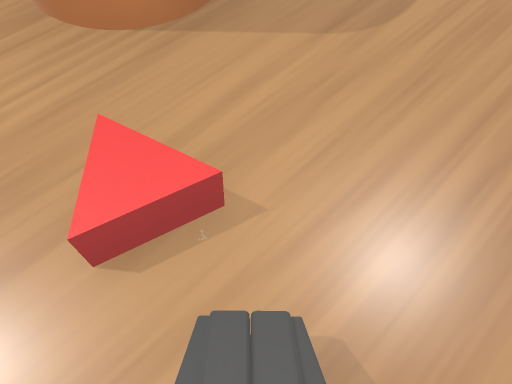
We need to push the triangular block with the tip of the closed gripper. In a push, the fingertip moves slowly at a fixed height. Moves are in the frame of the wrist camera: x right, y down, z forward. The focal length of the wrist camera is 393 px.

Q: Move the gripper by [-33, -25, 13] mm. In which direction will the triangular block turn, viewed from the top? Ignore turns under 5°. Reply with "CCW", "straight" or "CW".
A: CW
